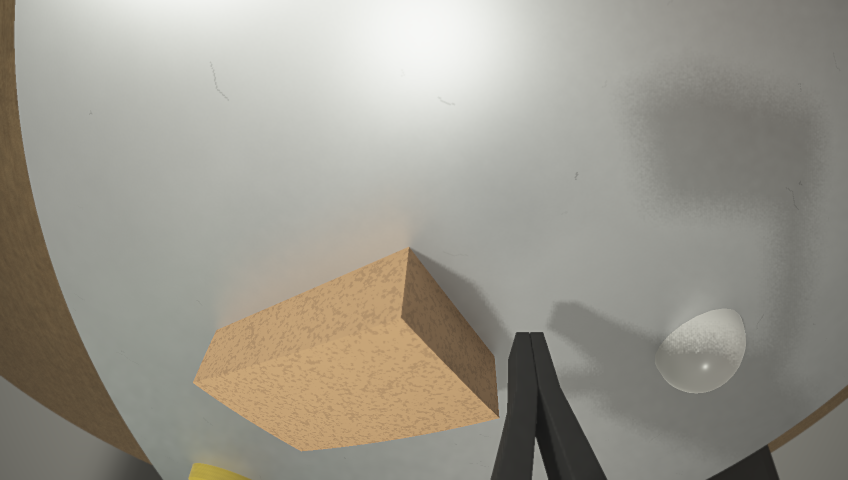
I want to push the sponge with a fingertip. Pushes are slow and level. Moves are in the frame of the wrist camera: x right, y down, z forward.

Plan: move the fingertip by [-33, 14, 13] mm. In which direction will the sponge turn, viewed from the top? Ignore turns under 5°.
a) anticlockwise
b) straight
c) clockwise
b

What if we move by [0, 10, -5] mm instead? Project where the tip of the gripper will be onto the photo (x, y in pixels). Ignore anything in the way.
[527, 381]

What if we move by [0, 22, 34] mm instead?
[501, 376]

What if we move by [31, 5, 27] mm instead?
[582, 337]

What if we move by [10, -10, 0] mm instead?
[557, 313]

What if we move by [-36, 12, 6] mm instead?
[407, 380]
